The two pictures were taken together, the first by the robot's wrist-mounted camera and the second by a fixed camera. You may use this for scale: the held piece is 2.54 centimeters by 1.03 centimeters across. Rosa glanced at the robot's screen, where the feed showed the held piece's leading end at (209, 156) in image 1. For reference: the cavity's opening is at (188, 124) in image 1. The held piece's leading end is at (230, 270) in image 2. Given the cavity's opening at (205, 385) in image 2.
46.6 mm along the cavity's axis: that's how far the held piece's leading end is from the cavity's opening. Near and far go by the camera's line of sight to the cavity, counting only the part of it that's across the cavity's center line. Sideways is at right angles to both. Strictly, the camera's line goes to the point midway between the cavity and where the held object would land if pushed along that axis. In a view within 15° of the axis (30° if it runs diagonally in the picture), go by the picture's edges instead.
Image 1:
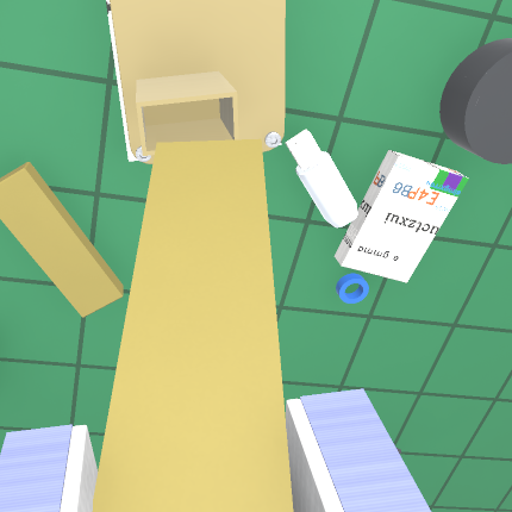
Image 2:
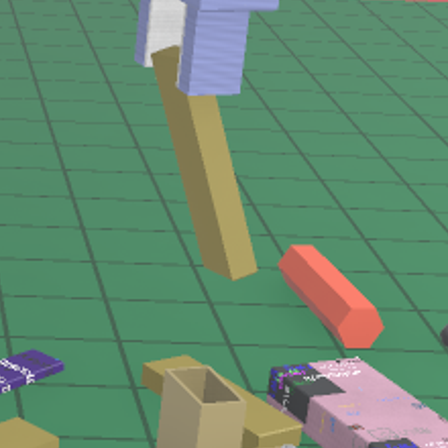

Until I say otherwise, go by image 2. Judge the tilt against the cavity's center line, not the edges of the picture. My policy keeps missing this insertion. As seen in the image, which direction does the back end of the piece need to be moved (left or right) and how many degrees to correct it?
Right, 20 degrees

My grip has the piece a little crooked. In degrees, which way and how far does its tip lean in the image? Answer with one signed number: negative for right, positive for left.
-20°

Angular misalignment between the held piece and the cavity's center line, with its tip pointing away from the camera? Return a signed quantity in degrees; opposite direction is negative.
-1

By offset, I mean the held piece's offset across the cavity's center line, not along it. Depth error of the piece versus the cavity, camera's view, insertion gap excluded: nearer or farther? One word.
farther

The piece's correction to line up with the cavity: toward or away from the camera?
Toward
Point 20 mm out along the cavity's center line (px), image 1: (194, 141)
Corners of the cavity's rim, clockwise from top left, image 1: (141, 106), (232, 97), (234, 141), (146, 151)
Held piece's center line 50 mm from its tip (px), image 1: (202, 322)
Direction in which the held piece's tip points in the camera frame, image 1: [0.07, -0.69, 0.72]
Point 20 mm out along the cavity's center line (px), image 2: (211, 336)
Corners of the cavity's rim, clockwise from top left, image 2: (170, 370), (206, 367), (241, 400), (203, 403)
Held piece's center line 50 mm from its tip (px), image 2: (199, 142)
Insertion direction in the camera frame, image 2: [-0.05, 0.92, 0.39]
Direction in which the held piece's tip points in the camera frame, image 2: [0.28, 0.91, 0.31]
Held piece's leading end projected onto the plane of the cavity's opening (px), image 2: (216, 385)
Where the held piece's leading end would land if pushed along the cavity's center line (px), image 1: (191, 112)

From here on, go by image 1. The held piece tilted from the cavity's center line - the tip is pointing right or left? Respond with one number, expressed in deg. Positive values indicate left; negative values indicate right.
-14

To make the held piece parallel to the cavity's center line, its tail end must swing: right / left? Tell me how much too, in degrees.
Right, 14°
